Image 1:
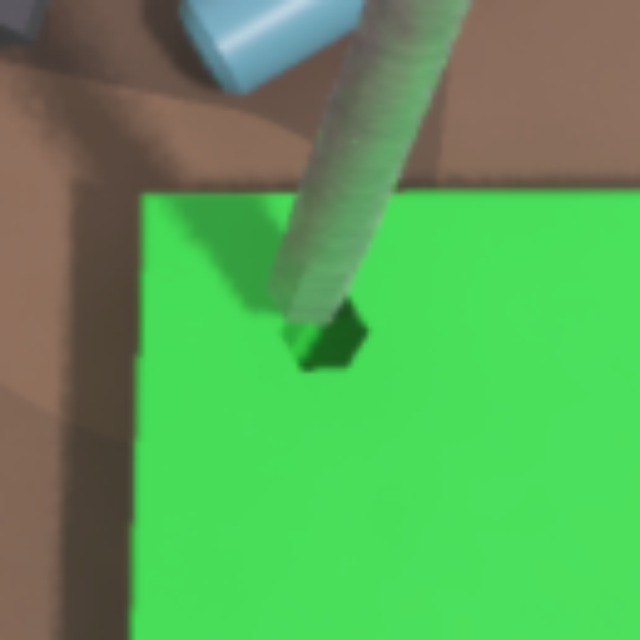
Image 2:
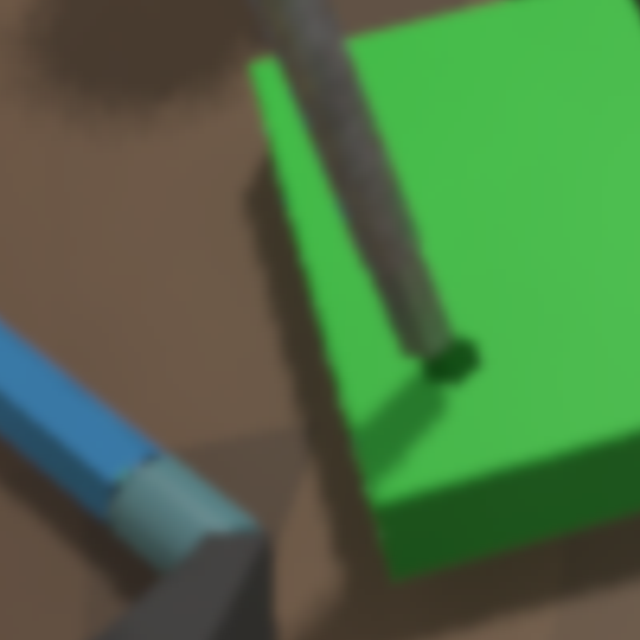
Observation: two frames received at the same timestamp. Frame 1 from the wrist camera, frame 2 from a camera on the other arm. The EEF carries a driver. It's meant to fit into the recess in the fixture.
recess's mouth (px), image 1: (324, 332)
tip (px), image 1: (306, 291)
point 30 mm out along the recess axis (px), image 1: (282, 216)
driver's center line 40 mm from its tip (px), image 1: (402, 39)
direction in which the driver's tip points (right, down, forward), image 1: [-0.22, 0.38, 0.90]
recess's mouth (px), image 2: (449, 359)
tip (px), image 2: (426, 340)
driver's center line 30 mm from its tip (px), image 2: (309, 47)
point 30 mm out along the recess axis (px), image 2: (405, 113)
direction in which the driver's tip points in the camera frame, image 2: [0.26, 0.74, 0.62]
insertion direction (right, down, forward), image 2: [0.08, 0.64, 0.77]
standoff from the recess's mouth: 5 mm
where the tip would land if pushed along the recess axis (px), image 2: (433, 372)
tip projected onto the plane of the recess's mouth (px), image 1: (311, 307)
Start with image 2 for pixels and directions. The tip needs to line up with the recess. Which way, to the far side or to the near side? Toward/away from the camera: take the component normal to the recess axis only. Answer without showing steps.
far side
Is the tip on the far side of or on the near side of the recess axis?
near side
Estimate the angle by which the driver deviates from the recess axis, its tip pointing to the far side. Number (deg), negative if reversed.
-12.0
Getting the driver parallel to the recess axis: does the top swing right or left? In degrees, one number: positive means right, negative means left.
8.7
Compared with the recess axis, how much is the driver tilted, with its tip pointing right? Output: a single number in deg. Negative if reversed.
8.7
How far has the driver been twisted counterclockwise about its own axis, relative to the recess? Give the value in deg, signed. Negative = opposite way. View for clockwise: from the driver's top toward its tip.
-0.4
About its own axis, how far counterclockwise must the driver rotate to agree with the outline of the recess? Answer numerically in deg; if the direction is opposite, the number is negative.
0.4
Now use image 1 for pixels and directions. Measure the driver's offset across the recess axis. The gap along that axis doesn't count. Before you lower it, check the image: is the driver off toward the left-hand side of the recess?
Yes
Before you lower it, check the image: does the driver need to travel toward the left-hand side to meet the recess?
No
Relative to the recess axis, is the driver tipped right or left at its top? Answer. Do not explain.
right
